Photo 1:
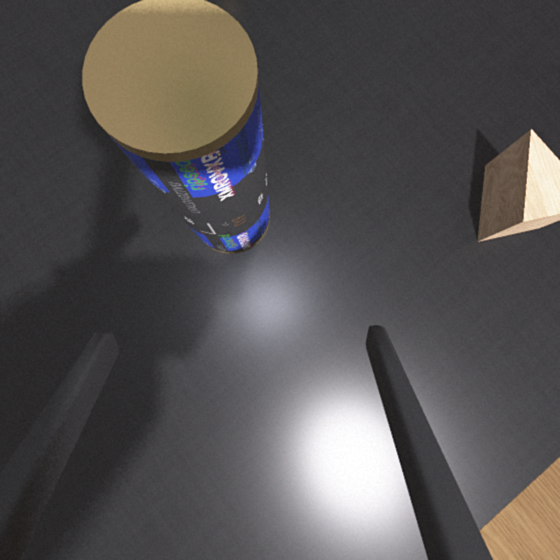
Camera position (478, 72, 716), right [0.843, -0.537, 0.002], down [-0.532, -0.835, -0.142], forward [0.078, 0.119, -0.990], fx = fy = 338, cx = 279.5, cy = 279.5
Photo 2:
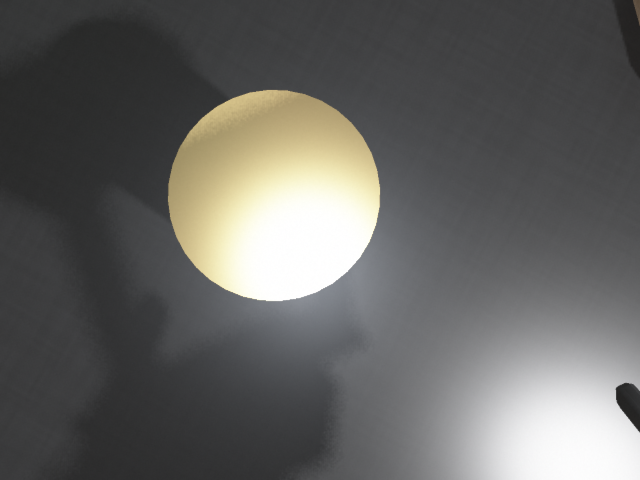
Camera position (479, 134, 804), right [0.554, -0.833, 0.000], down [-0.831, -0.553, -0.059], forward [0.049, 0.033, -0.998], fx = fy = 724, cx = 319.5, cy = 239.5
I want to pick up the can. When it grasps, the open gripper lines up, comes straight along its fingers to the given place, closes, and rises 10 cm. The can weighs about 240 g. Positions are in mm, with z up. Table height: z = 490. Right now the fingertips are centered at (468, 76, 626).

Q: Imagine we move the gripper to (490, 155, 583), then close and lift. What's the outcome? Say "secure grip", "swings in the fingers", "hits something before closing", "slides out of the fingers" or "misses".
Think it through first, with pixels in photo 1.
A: Open fingertips: (119, 146) and (276, 143)
Their height above the table: 93 mm
Way in: clear.
The fingers overlap it by 41 mm from their tips.
Width at the pads: 52 mm
Once gripped, the pads press on it head-on.
Weight: about 240 g
Center of mass: (213, 172)
The pads can hold that.
Answer: secure grip

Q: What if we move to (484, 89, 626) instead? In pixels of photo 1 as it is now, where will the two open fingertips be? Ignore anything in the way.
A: (142, 267) and (386, 262)

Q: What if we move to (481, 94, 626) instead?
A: (125, 257) and (367, 252)
